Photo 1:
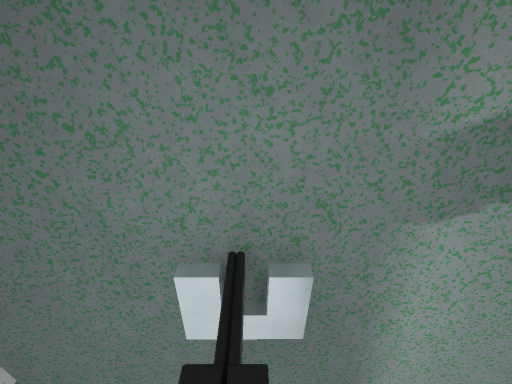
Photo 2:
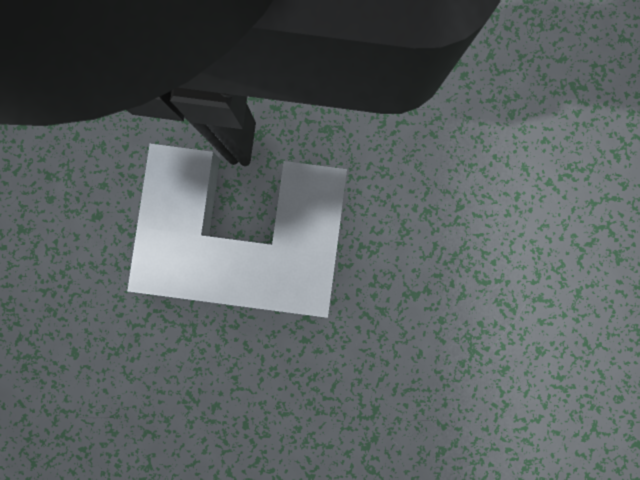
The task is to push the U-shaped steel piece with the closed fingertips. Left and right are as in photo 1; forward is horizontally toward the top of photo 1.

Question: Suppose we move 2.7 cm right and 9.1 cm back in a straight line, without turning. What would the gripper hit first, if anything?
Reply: The U-shaped steel piece
